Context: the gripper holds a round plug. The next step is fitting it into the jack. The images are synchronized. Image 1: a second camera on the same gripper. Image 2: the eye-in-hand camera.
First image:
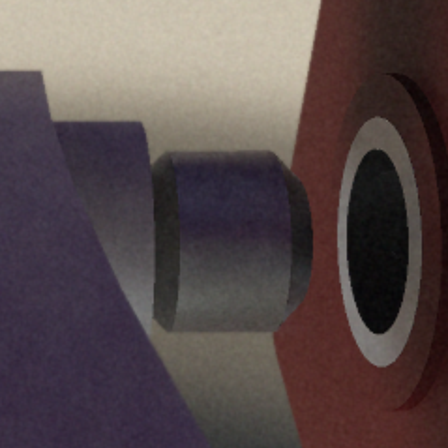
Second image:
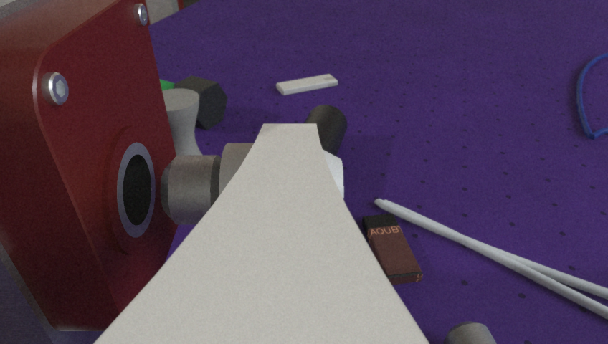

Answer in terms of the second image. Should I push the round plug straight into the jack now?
Yes. It's lined up and straight, so slide it straight in.
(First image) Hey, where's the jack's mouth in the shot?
(375, 241)
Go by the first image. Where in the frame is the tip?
(295, 240)
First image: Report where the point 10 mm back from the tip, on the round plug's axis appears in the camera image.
(183, 241)
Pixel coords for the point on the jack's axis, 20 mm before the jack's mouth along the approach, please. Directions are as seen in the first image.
(151, 241)
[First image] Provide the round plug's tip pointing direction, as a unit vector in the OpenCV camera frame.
[1.00, 0.00, 0.00]
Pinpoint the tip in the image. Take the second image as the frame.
(168, 189)
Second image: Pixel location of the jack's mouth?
(138, 189)
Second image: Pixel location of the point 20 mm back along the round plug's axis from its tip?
(254, 189)
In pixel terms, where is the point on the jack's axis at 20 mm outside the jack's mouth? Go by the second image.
(223, 189)
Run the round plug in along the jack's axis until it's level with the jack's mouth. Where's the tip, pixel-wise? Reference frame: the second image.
(138, 190)
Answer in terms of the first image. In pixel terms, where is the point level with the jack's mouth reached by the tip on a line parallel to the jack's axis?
(375, 240)
